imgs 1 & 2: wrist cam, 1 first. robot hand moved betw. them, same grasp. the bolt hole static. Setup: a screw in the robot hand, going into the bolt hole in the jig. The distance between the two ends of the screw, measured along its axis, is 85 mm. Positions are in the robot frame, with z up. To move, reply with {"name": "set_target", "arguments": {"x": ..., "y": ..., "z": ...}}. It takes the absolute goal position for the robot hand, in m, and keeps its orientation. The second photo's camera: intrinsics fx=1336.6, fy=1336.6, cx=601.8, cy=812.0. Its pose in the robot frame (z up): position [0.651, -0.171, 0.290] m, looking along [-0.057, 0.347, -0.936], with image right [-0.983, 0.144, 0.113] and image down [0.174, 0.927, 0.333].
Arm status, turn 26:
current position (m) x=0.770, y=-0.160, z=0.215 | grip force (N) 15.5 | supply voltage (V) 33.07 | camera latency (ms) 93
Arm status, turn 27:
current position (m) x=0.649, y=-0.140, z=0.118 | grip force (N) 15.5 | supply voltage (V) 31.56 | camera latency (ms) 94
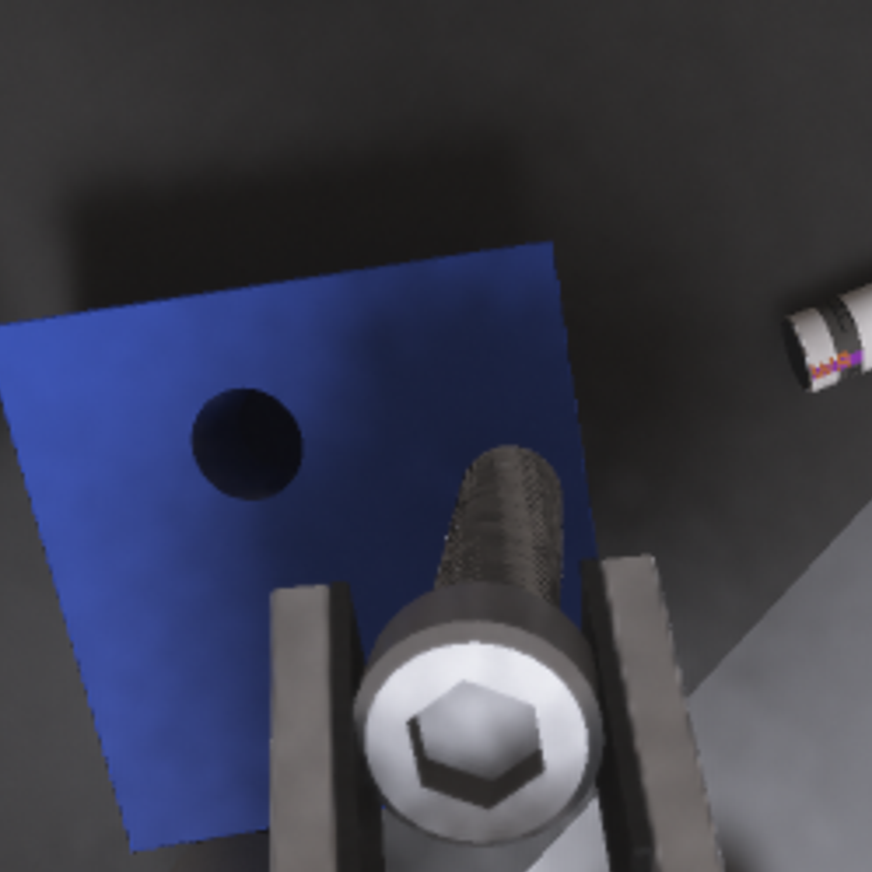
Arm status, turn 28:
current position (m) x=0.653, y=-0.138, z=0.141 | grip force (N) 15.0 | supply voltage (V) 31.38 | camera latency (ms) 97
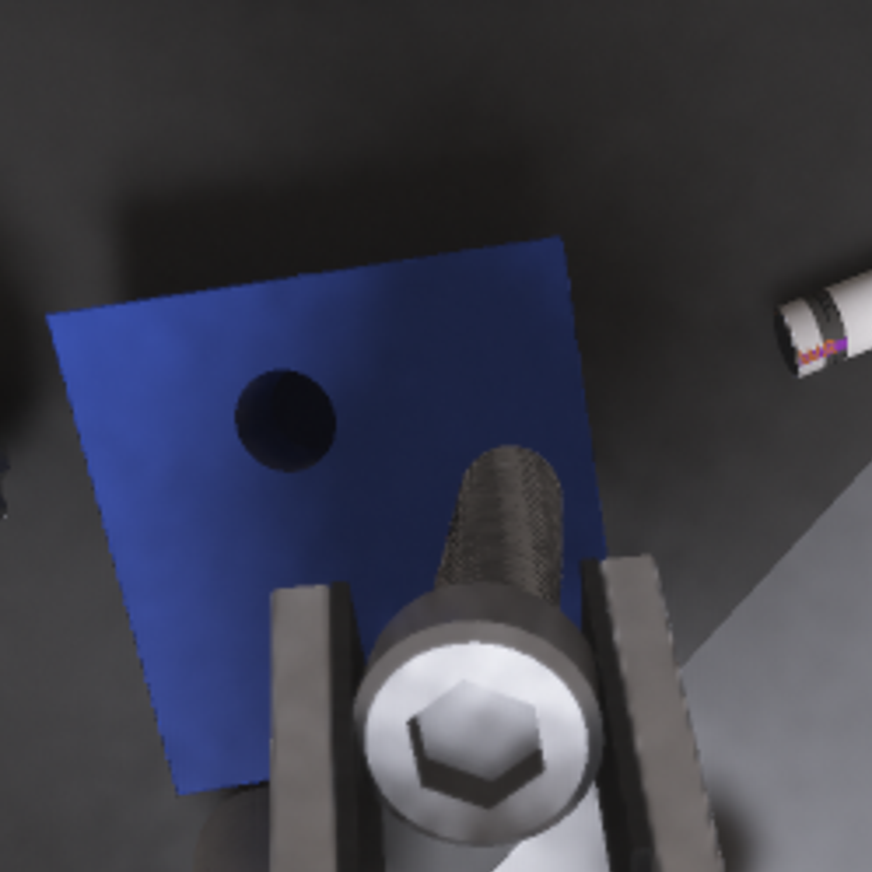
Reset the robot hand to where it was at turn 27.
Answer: {"name": "set_target", "arguments": {"x": 0.649, "y": -0.140, "z": 0.118}}

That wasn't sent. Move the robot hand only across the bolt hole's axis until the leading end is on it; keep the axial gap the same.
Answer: {"name": "set_target", "arguments": {"x": 0.687, "y": -0.153, "z": 0.141}}

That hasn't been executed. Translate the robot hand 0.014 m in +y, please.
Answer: {"name": "set_target", "arguments": {"x": 0.653, "y": -0.124, "z": 0.141}}
